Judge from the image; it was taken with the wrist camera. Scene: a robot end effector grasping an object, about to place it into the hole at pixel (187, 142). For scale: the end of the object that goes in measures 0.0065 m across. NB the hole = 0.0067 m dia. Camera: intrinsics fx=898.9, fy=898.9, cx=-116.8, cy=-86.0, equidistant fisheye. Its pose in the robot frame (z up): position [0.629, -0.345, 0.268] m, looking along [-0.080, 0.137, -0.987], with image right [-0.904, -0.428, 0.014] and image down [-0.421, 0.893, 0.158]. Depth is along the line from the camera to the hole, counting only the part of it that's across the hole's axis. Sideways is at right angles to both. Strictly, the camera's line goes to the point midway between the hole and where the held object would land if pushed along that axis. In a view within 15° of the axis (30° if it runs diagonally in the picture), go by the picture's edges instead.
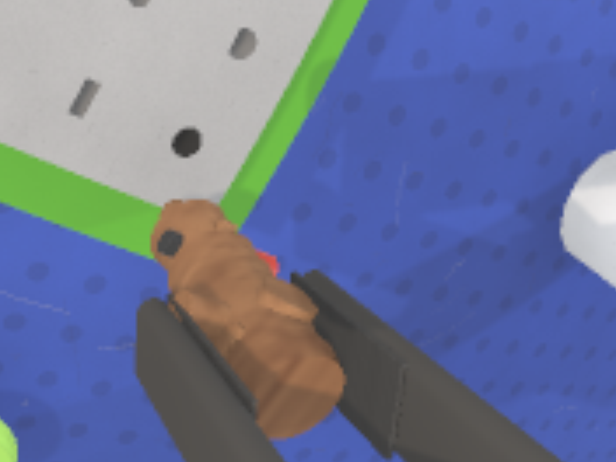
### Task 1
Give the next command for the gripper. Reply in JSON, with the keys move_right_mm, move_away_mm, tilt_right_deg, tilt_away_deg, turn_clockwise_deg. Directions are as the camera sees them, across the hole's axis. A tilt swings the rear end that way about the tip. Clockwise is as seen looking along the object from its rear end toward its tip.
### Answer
{"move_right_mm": 10.4, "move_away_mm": -4.2, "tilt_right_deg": 0, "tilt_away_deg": 0, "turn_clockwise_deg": 0}
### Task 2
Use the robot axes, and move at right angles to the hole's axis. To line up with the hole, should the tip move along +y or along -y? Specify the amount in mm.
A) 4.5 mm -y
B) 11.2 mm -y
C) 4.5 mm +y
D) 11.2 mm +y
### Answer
B
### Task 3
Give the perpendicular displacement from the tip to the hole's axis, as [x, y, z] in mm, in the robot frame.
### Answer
[-0.8, -11.2, 0.0]
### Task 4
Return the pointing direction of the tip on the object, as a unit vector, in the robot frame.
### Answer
[0.00, 0.00, -1.00]
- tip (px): (172, 209)
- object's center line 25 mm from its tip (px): (214, 273)
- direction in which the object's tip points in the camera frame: [-0.01, -0.16, 0.99]
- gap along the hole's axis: 10.4 mm
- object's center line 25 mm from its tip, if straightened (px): (214, 274)
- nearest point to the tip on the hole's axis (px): (204, 163)
